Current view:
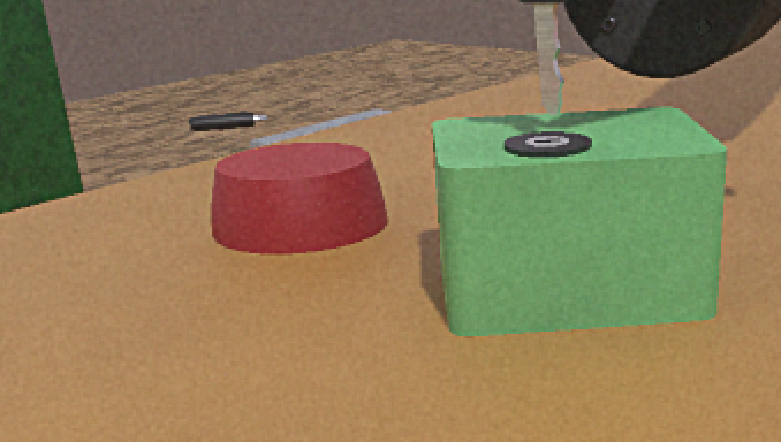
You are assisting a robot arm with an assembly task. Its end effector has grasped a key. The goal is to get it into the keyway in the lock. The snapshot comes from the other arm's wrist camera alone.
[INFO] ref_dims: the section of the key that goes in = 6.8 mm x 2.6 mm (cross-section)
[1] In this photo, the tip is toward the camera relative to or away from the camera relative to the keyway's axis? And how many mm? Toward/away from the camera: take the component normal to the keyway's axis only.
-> Hard to tell from this view: probably between 2.0 mm toward and 11.0 mm away. A closer look or another angle would help.

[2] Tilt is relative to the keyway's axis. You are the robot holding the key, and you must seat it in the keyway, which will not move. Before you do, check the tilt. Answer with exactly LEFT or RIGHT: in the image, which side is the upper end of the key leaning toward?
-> LEFT

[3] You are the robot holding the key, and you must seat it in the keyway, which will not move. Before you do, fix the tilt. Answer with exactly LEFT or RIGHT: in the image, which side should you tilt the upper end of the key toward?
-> RIGHT

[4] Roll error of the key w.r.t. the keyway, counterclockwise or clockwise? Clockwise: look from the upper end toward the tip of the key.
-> Clockwise

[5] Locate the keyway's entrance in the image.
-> (547, 141)

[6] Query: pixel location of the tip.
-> (555, 113)

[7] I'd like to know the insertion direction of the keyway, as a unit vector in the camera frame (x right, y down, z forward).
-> [0.04, 0.89, 0.46]

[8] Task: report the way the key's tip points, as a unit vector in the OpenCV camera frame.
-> [0.10, 0.87, 0.49]

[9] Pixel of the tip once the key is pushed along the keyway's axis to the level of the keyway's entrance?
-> (555, 140)
